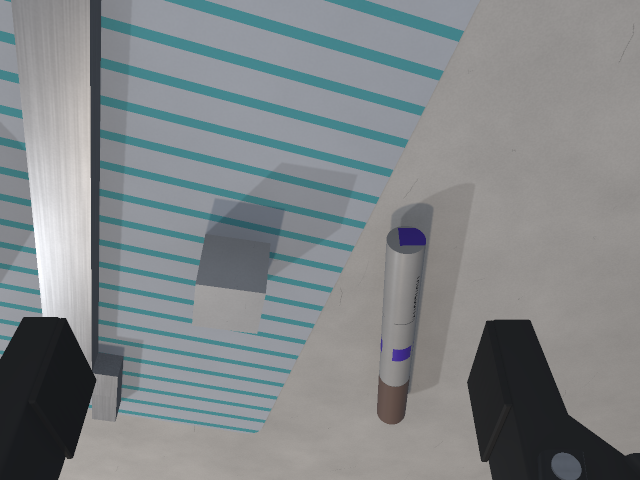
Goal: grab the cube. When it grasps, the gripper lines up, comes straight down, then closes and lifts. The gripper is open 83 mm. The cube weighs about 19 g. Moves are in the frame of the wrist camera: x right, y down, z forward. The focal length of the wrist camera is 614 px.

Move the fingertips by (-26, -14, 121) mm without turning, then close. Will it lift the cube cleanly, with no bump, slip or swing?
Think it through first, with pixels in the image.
Open fingertips: (133, 262) and (336, 263)
Their height above the table: 15 mm
Way in: clear.
The fingers overlap it by 13 mm from their tips.
Width at the pads: 29 mm
Once gripped, the pads press on it about 5° from head-on.
Weight: about 19 g
Center of mass: (231, 284), 11 mm horizontally from the middle of where it's gripped
The pads can hold that.
Answer: Yes.
